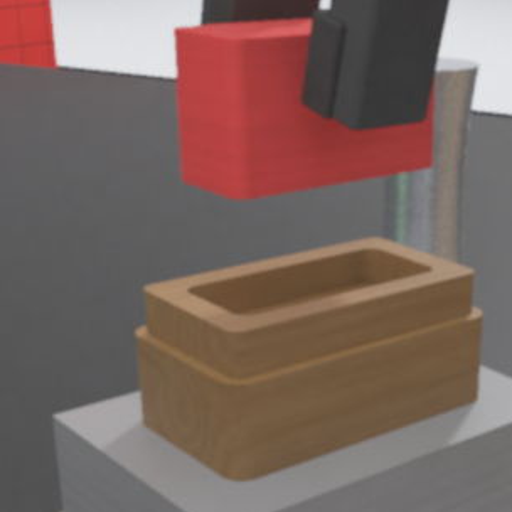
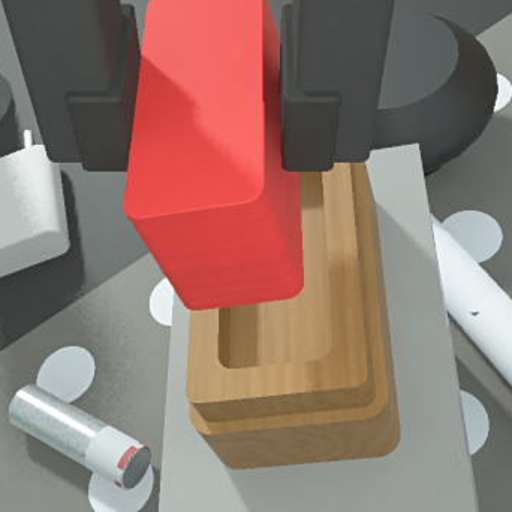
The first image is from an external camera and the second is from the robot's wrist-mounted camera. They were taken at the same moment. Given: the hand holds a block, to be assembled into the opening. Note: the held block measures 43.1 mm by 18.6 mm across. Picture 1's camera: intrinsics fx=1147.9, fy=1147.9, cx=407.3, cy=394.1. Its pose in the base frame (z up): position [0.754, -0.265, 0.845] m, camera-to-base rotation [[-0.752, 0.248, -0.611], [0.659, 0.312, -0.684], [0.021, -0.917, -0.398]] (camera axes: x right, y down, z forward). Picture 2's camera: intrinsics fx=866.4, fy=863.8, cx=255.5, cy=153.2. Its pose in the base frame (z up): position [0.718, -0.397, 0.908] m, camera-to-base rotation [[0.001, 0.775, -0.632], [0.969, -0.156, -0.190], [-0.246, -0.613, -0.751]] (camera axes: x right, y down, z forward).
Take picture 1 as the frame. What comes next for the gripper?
It's lined up and straight, so push it straight in.
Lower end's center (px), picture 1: (311, 173)
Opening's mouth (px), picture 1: (314, 279)
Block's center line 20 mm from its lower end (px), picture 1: (310, 54)
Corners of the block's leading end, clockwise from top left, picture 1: (176, 179), (372, 149), (438, 167), (237, 201)
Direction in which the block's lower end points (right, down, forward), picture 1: [-0.02, 0.92, 0.40]
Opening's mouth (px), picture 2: (272, 250)
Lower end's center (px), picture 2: (243, 187)
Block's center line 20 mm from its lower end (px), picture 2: (208, 106)
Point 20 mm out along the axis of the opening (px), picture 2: (244, 184)
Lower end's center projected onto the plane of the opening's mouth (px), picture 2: (271, 250)
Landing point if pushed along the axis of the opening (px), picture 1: (313, 278)
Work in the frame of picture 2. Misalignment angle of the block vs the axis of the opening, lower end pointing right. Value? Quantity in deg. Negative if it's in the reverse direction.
0
